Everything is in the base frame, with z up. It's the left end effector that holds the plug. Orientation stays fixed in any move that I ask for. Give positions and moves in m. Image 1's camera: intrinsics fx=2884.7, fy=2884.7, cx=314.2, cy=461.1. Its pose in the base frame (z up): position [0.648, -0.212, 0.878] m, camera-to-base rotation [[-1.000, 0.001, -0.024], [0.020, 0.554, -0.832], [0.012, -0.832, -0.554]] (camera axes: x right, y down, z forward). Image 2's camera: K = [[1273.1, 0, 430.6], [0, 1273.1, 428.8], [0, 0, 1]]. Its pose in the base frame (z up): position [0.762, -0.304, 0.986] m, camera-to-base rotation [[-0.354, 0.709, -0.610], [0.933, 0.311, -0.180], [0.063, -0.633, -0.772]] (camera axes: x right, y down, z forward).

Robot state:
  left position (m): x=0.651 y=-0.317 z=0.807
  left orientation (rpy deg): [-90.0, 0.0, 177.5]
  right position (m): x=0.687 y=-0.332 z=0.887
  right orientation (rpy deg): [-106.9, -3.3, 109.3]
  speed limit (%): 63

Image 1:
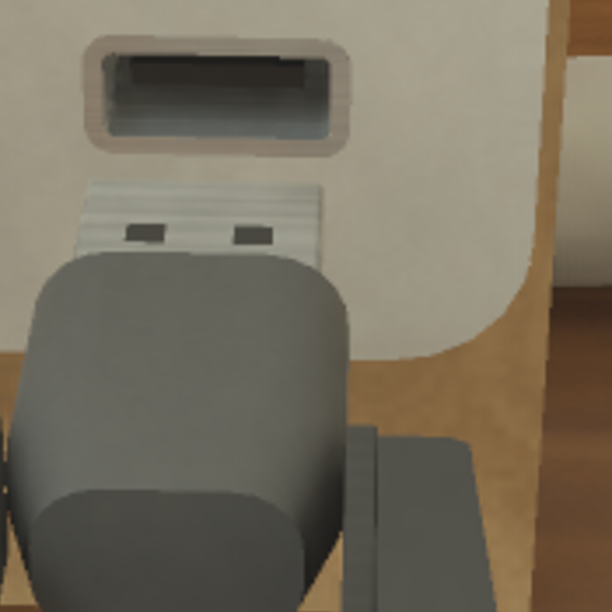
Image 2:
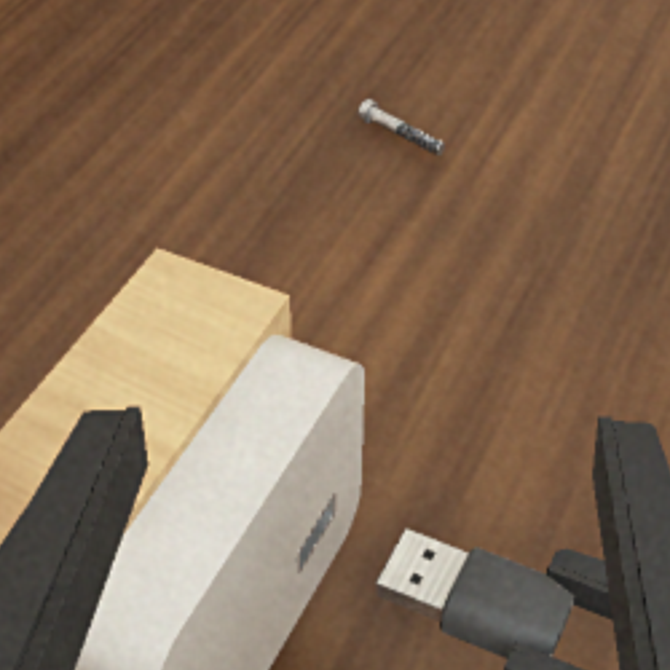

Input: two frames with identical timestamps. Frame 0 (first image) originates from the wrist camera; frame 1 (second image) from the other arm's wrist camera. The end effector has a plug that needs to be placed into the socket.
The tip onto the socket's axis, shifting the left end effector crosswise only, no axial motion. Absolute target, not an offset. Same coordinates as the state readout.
x=0.651 y=-0.317 z=0.807
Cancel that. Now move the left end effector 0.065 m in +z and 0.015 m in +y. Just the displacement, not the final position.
x=0.000 y=0.015 z=0.065
